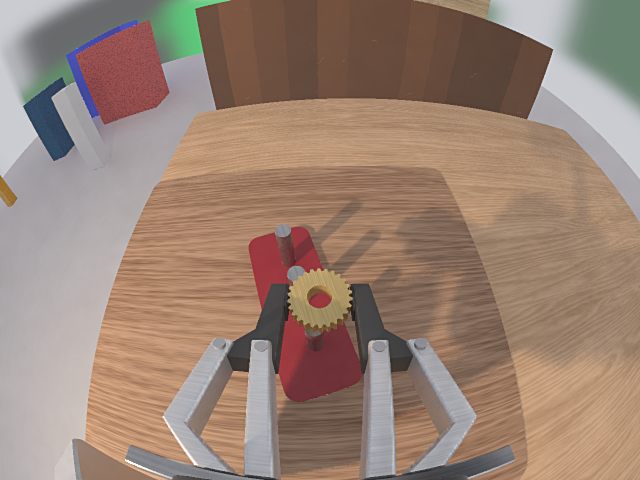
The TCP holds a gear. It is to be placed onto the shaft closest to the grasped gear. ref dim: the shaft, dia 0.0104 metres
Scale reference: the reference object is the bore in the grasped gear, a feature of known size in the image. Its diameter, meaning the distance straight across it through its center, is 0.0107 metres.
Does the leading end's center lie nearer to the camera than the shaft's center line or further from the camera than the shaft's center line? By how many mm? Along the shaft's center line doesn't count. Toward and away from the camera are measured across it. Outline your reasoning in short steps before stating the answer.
Leading end at (320, 303), shaft at (313, 326)
Gap along the axis ≈ 20.0 mm
Pushed straight on, it lands at (320, 318)
Its miss has a component of 8.0 px further from the camera
Scale that way ≈ 1.82 px/mm
Offset = 8.0 / 1.82 = 4.4 mm
Answer: 4.4 mm further
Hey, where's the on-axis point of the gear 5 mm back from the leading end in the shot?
(319, 299)
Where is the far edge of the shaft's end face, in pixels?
(313, 317)
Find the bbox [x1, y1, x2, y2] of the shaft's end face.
[303, 317, 324, 336]
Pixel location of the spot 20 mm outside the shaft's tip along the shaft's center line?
(312, 313)
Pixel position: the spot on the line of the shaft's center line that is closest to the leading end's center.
(312, 313)
